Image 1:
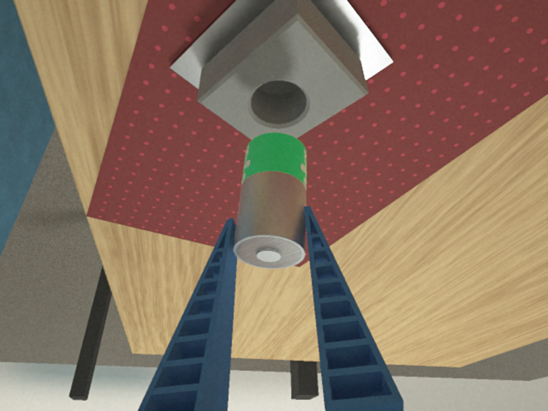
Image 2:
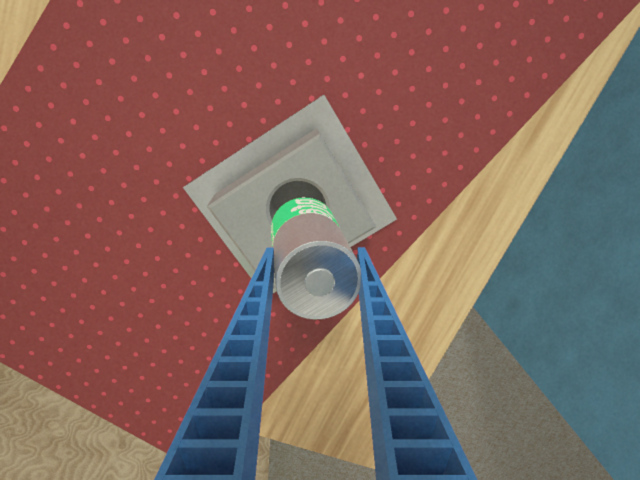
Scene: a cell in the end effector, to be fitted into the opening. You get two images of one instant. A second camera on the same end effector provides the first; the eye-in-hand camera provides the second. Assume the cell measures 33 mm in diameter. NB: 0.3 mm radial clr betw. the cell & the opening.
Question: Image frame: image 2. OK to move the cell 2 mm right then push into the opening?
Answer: Not yet. That move goes the wrong way. Swing the cell's tail end 4° left, pivoting on its tip. Move the cell 2 mm left. Then guide it straight in.
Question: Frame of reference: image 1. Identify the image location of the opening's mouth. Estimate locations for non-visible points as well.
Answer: (278, 105)
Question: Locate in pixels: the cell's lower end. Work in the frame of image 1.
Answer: (276, 153)
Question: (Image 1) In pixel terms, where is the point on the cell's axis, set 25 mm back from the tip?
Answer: (273, 190)
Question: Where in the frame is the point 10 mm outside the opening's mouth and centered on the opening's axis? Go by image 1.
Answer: (279, 117)
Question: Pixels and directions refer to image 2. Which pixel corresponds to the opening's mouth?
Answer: (298, 209)
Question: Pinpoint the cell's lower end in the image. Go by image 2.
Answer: (303, 229)
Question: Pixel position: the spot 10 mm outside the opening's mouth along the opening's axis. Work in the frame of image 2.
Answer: (298, 214)
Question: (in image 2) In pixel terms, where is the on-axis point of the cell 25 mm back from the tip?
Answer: (309, 247)
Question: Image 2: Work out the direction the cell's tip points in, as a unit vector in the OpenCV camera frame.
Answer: [-0.12, -0.36, 0.93]
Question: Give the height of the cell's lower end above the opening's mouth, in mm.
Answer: 37
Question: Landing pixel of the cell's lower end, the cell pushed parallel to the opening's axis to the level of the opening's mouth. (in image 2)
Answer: (301, 209)
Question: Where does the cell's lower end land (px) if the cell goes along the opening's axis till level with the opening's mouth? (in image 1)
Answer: (275, 106)
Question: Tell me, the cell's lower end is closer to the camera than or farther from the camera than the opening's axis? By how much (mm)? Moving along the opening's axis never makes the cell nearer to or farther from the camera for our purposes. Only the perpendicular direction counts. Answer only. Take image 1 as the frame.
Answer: 1 mm farther
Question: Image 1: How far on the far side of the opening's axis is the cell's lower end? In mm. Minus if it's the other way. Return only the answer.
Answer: +1
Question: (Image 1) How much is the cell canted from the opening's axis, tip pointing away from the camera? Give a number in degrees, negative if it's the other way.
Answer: +1
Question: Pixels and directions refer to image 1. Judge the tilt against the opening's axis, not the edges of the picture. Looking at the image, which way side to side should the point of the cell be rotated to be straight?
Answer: Left
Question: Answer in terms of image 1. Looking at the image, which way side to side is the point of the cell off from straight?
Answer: Right
